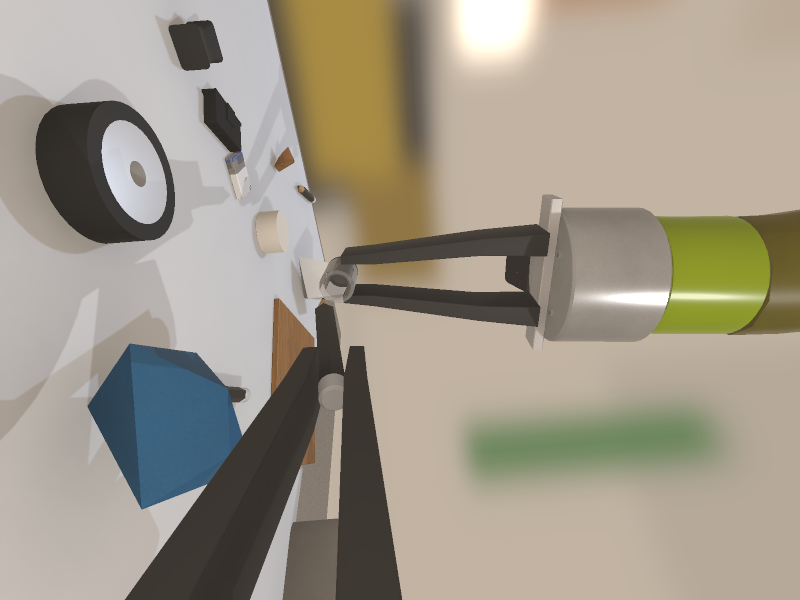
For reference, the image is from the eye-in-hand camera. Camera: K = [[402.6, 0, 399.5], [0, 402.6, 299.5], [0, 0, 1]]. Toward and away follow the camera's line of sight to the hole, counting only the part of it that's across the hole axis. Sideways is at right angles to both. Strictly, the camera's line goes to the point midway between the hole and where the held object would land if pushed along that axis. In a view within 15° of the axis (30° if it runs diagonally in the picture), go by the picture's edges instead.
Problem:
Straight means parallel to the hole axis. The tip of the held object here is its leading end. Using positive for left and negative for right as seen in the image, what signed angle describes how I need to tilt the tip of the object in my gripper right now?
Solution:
-10°

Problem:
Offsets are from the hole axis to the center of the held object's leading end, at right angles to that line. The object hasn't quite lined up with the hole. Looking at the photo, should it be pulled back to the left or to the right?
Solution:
It should be pulled back to the right.

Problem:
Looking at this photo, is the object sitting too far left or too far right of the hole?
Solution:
It's sitting too far left.
